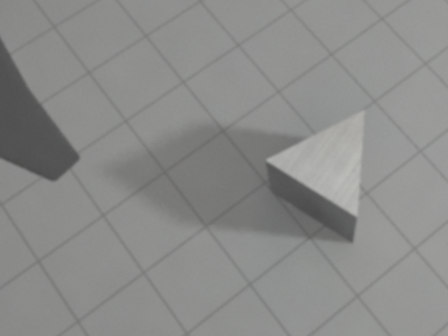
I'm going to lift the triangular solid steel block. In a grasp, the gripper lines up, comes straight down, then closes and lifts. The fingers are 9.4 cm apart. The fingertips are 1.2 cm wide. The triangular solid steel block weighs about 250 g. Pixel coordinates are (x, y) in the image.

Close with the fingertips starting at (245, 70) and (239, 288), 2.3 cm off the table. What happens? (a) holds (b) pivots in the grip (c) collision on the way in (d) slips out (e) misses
e
